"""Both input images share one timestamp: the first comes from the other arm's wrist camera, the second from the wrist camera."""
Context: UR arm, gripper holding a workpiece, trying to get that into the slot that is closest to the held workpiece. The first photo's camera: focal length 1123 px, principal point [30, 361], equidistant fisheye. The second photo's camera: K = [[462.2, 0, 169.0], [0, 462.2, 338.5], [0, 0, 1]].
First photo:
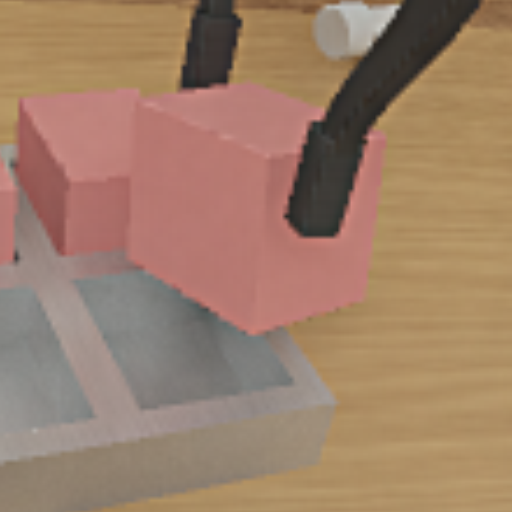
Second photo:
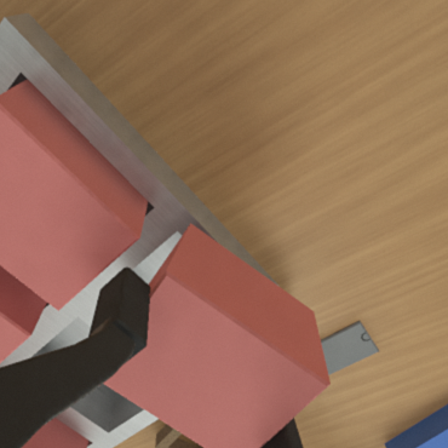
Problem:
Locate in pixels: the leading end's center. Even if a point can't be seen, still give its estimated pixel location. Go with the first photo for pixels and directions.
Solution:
[243, 281]
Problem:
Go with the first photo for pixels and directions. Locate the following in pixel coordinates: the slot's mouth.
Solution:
[180, 329]
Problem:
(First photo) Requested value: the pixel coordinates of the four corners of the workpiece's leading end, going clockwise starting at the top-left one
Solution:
[131, 261], [237, 235], [359, 301], [251, 335]
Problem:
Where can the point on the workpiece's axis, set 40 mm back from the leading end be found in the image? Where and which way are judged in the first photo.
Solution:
[257, 122]
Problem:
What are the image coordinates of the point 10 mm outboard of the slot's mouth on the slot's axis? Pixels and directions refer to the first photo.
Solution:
[185, 297]
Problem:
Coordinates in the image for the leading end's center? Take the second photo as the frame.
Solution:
[218, 309]
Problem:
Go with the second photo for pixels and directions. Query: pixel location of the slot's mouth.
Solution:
[185, 313]
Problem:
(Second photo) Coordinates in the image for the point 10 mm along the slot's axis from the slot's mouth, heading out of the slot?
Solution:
[184, 330]
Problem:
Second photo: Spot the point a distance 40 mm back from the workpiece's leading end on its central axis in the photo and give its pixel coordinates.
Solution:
[206, 376]
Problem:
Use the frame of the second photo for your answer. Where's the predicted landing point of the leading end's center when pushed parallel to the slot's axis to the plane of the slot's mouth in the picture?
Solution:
[217, 289]
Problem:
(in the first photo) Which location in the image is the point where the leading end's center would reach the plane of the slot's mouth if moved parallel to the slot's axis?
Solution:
[235, 321]
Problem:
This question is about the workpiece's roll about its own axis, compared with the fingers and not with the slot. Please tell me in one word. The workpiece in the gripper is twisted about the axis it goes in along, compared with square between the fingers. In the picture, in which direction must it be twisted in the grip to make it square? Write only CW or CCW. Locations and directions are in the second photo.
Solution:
CW
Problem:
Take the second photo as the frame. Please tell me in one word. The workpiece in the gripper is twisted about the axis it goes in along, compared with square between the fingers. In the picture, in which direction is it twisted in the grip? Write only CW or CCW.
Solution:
CCW
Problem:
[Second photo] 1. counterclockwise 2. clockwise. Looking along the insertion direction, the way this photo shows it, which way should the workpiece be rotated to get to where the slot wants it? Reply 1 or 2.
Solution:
2
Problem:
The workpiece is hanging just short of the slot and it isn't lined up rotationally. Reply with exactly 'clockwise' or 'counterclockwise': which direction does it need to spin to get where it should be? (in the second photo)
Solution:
clockwise
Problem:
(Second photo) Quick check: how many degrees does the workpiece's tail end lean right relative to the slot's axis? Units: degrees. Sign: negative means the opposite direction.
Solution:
-7
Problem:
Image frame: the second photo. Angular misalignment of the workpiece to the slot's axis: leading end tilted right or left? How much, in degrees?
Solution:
right, 7 deg
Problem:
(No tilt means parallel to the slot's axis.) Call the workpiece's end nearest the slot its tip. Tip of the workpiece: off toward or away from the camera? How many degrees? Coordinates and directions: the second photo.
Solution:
Away, 9°
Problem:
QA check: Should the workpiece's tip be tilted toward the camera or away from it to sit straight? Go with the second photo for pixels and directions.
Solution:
The tip should be tilted 9° toward the camera.
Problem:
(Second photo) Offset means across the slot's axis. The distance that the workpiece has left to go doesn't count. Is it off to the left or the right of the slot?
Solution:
right
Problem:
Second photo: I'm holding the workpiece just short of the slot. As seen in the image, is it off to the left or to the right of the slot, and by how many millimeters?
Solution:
To the right, 11.5 mm
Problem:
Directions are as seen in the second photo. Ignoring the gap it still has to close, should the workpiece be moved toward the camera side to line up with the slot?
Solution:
No
